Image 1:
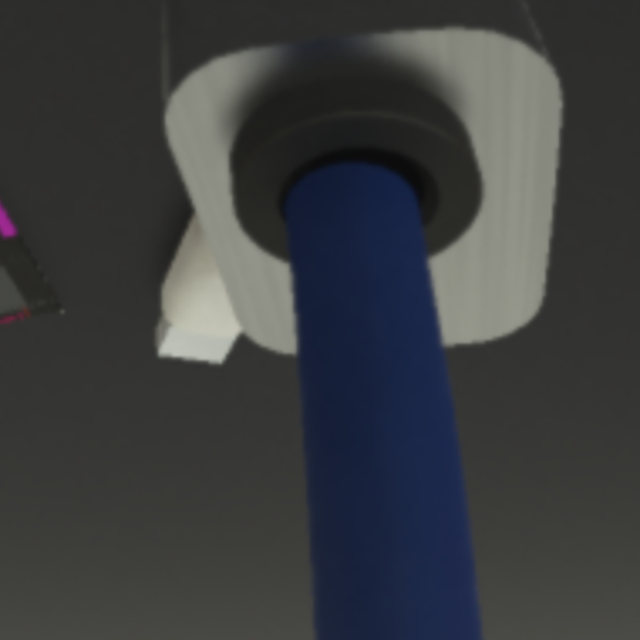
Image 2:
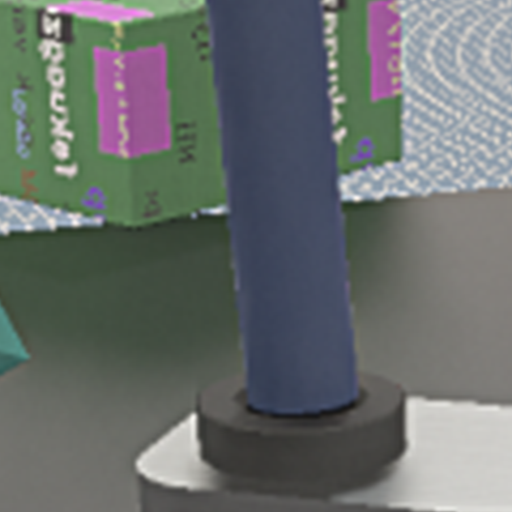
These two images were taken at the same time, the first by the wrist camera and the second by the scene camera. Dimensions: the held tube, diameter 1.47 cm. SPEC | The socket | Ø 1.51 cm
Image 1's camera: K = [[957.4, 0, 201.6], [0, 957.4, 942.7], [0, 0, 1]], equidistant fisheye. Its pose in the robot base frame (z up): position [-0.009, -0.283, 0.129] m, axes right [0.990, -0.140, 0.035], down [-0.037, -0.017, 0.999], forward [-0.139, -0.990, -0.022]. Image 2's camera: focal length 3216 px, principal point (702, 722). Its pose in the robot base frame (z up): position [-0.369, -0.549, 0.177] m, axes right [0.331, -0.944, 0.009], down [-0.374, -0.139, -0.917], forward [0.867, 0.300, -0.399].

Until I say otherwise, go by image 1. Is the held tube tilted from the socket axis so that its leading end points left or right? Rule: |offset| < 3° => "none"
none

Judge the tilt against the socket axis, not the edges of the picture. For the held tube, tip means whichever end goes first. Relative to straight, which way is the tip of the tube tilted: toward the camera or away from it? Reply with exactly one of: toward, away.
away

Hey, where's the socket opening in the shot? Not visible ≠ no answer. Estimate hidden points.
(359, 202)

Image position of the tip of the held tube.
(351, 209)

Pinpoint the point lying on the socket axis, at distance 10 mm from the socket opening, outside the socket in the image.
(369, 263)

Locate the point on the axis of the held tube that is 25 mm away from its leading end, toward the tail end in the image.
(373, 372)

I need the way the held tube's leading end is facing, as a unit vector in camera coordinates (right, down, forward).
[-0.01, -1.00, 0.07]

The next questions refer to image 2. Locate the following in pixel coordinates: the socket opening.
(301, 397)

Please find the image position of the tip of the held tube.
(303, 396)

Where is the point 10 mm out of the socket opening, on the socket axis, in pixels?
(298, 324)

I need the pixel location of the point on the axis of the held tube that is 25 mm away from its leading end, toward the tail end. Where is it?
(284, 210)

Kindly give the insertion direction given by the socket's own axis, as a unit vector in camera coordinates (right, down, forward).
[-0.01, 0.92, 0.40]

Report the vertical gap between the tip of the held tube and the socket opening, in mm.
0.5

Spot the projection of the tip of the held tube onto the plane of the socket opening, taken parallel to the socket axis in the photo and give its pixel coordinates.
(303, 399)

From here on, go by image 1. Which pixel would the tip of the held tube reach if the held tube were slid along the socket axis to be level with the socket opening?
(350, 206)

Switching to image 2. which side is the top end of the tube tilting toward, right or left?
left

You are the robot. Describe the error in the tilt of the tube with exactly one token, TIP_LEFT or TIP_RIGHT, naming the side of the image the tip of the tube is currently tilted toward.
TIP_RIGHT
